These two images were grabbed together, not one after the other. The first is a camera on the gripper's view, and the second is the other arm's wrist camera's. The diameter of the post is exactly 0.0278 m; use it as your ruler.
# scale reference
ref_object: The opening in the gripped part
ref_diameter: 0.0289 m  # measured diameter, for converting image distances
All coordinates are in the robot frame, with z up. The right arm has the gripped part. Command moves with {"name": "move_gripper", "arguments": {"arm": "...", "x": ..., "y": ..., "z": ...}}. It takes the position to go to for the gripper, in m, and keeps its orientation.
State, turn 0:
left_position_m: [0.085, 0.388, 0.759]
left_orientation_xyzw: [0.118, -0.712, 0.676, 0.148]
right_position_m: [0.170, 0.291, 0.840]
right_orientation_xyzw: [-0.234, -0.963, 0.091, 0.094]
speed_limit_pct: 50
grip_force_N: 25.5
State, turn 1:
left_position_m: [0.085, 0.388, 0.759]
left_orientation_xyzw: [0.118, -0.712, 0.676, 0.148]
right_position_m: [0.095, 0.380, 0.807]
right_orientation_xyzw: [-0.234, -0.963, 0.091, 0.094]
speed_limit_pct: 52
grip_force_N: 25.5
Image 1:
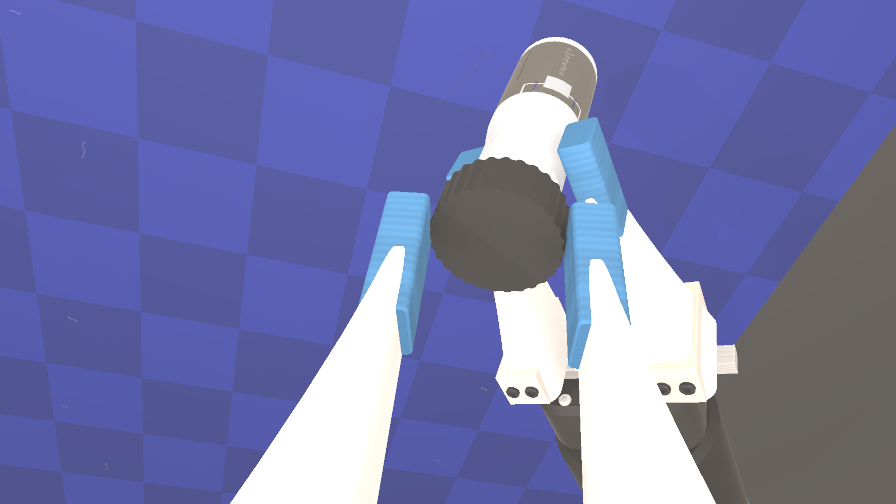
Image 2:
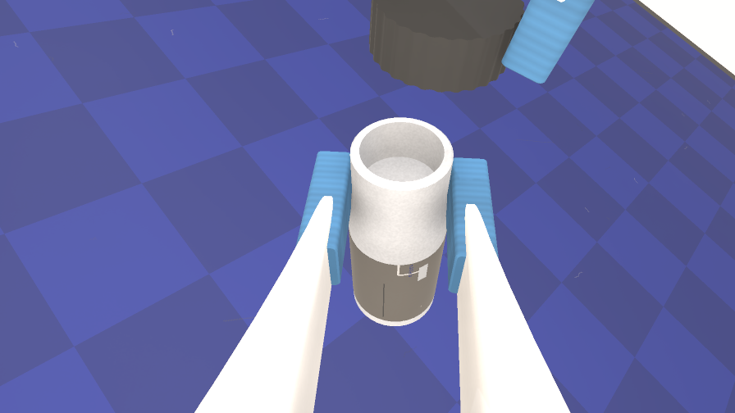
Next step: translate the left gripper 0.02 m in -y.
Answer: {"name": "move_gripper", "arguments": {"arm": "left", "x": 0.085, "y": 0.368, "z": 0.759}}

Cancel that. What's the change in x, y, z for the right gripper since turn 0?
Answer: [-0.075, 0.089, -0.033]
